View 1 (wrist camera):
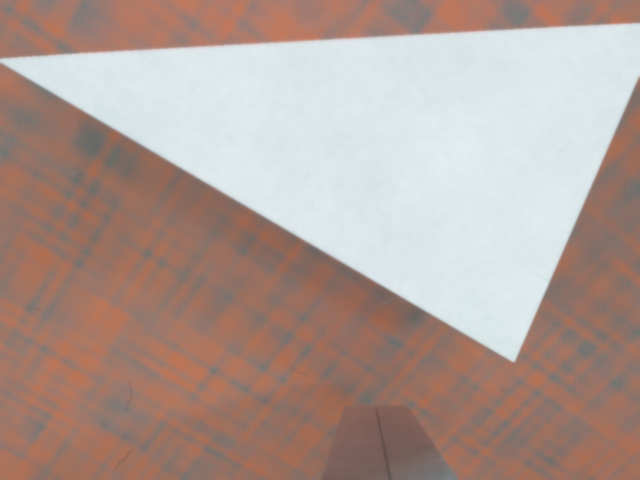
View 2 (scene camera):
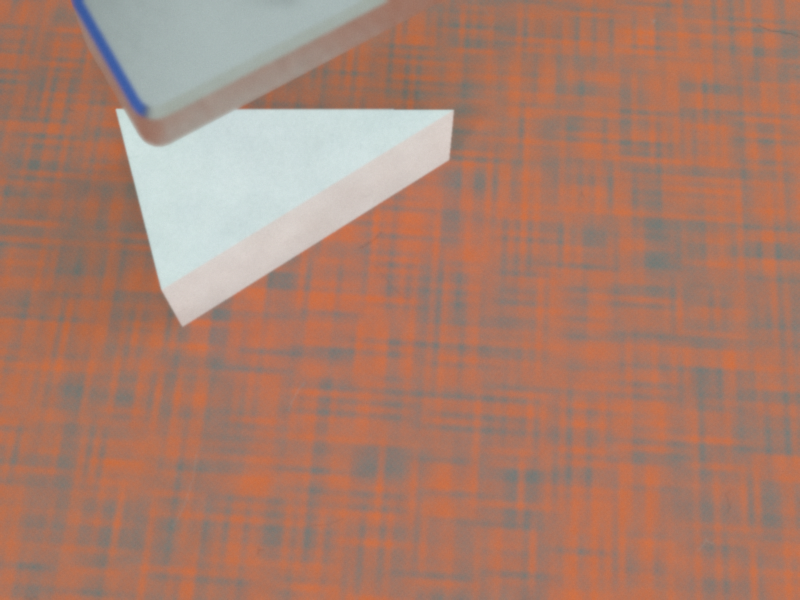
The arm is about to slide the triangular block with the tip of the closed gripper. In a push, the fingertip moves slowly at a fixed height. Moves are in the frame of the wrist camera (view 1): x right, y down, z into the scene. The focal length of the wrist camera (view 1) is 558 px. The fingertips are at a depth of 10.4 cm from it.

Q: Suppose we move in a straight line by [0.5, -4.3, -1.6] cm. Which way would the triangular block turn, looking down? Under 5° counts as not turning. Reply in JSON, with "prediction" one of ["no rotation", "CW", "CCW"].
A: {"prediction": "CCW"}
